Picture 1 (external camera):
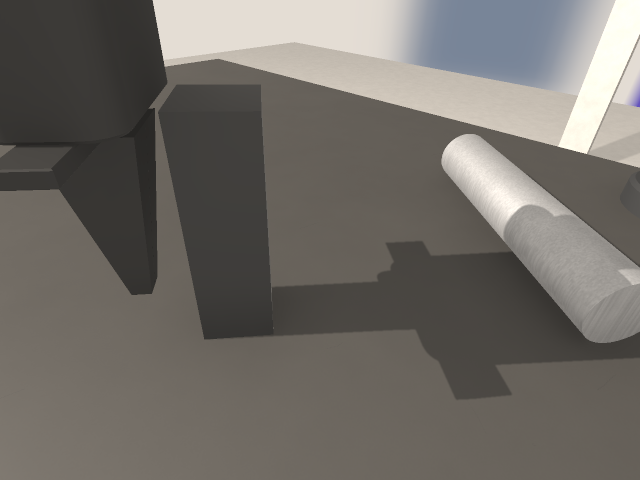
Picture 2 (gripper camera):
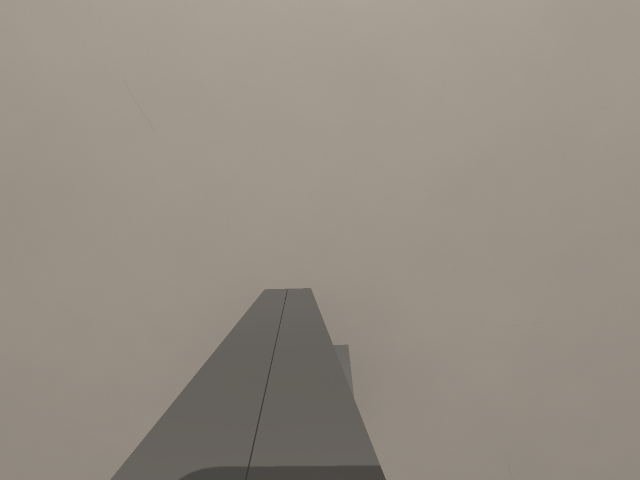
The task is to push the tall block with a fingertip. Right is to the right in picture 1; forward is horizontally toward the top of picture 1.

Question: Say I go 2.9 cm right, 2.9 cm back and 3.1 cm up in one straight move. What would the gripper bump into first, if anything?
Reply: The tall block
